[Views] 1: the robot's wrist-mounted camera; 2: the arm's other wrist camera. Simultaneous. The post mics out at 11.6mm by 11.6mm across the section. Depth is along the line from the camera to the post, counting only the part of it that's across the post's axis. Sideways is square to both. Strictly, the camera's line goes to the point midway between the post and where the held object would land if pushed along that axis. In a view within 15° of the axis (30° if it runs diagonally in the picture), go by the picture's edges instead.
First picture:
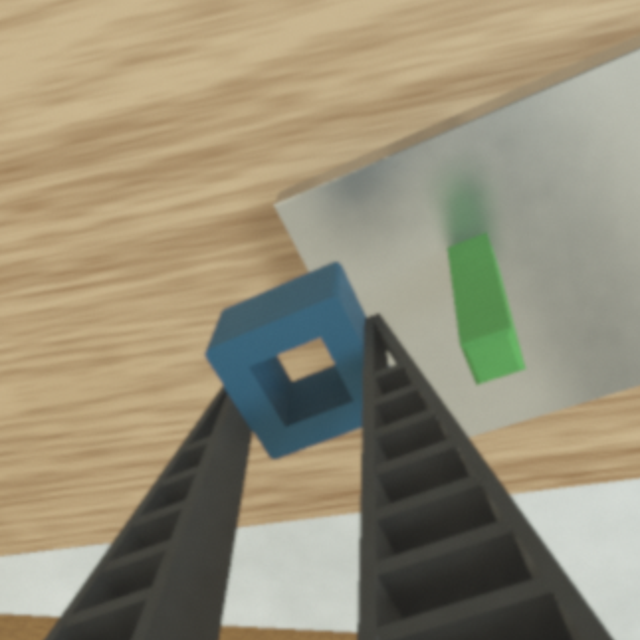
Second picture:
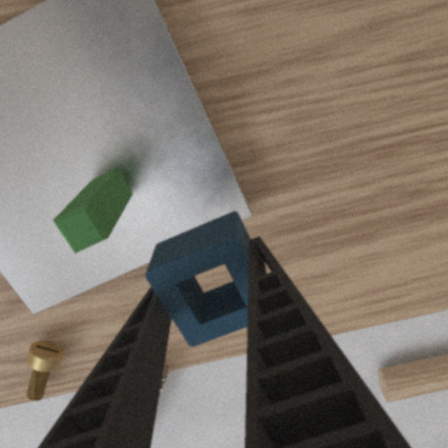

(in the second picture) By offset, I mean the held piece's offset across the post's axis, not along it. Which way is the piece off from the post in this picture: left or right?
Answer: right
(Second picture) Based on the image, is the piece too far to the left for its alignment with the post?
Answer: No
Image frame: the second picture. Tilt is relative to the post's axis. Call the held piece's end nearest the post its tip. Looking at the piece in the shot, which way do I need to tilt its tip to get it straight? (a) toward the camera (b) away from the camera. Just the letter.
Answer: b
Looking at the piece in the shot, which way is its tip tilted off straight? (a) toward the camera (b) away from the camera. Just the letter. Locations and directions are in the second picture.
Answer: a
